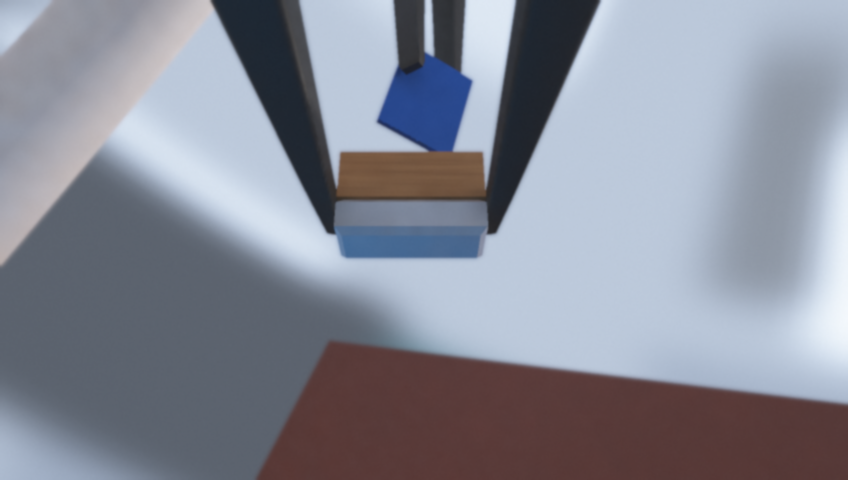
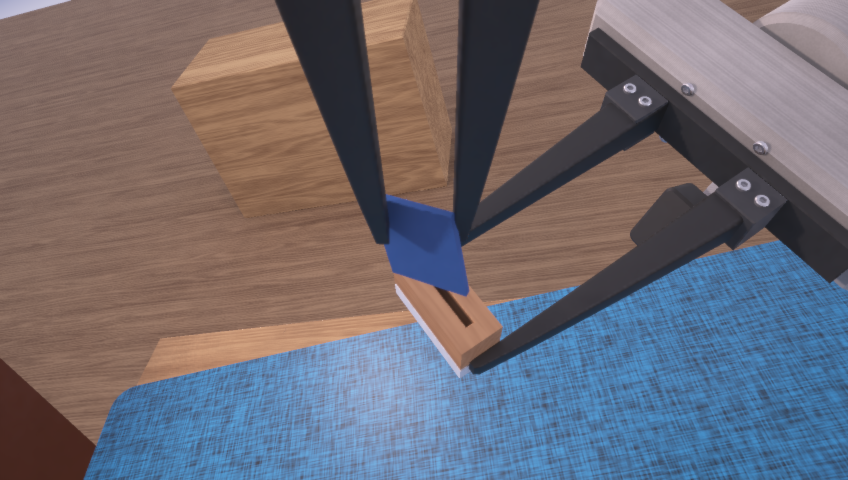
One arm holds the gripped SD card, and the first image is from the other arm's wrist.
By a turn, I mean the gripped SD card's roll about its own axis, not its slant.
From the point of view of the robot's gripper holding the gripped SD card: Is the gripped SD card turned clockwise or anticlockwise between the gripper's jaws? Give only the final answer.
Clockwise
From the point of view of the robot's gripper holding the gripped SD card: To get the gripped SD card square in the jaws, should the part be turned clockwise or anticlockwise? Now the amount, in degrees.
Anticlockwise, 29°
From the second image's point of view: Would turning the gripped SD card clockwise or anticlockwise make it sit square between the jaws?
Anticlockwise
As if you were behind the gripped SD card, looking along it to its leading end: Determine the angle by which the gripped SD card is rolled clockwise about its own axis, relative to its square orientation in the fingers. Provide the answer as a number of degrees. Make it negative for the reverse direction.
29
